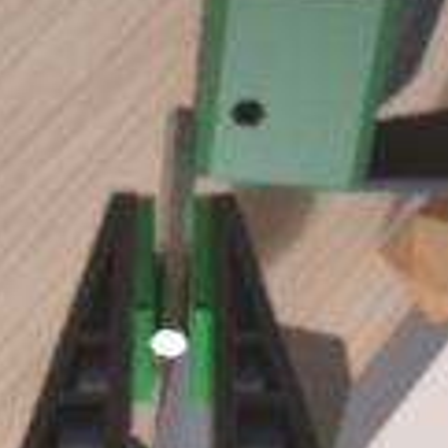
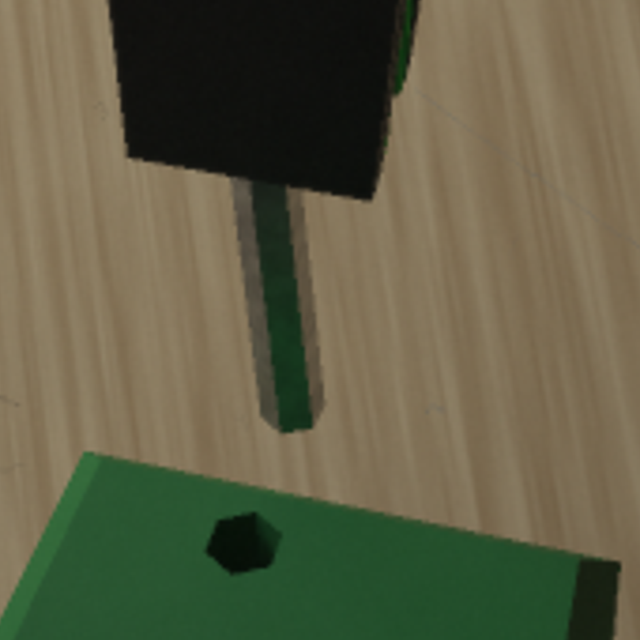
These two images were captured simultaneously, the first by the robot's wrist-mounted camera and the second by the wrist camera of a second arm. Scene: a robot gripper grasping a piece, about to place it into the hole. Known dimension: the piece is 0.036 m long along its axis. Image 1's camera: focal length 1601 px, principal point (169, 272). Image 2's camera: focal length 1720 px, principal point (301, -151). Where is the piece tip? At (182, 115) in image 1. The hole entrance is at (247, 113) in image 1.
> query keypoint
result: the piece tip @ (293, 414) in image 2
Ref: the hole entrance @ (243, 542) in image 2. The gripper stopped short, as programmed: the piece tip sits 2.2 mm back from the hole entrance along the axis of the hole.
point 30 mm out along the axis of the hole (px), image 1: (254, 282)
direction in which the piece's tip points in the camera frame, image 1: [0.04, -0.72, 0.69]
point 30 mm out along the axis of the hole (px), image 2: (218, 113)
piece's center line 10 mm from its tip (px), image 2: (277, 281)
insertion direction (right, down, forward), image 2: [0.03, 0.88, 0.47]
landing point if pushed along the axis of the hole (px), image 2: (294, 440)
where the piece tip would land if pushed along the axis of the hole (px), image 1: (182, 104)

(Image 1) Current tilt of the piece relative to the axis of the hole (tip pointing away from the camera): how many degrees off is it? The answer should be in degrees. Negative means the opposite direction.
-4

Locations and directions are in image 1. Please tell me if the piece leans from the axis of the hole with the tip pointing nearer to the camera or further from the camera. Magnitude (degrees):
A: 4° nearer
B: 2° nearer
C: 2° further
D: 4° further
A

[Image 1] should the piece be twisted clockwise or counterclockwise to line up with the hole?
counterclockwise

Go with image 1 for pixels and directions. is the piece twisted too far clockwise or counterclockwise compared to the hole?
clockwise

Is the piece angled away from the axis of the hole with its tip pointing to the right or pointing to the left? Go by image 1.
right

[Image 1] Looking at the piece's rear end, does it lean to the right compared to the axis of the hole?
no

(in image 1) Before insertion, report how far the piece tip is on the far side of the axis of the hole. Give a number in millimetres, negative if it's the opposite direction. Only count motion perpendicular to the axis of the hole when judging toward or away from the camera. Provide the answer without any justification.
-1.5

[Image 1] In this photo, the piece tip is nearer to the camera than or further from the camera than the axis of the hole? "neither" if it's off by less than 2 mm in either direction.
neither

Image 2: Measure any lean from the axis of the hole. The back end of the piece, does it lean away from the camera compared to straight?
Yes

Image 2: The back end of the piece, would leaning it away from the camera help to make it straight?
No
